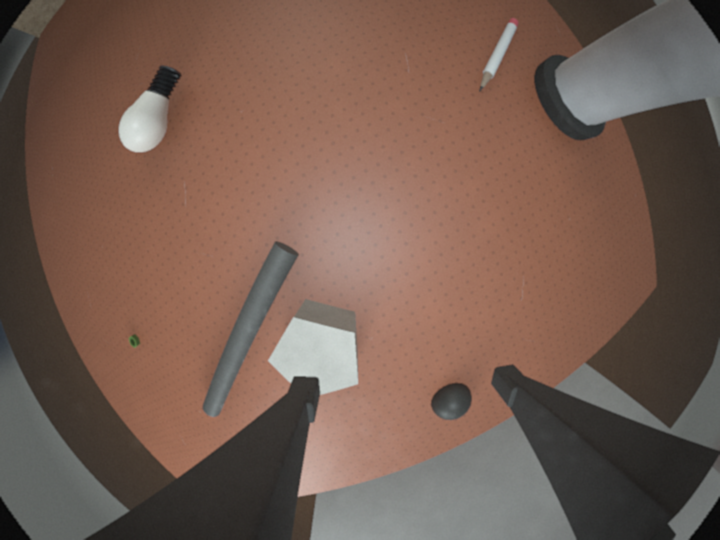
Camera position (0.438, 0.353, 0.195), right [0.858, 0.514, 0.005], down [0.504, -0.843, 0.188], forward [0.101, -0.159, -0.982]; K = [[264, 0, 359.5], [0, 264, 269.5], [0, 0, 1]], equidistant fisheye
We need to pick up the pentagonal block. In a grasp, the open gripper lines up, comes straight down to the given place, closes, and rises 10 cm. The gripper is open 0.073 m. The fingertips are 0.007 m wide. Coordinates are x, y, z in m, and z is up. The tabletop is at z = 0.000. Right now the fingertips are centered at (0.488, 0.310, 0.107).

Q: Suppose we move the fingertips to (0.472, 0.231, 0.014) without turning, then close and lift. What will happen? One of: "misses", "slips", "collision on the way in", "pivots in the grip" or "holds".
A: slips

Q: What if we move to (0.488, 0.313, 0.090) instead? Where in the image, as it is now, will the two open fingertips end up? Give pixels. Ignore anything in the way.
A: (328, 358) and (481, 351)

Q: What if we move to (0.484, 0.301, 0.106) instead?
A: (301, 393) and (472, 386)

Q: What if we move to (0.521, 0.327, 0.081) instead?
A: (401, 357) and (526, 345)

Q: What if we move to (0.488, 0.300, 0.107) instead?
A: (310, 400) and (479, 391)

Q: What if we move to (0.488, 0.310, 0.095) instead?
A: (323, 370) and (481, 362)

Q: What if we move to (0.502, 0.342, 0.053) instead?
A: (381, 297) and (498, 293)

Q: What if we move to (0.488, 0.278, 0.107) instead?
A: (289, 429) and (448, 425)

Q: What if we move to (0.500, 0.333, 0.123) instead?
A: (379, 380) and (559, 357)
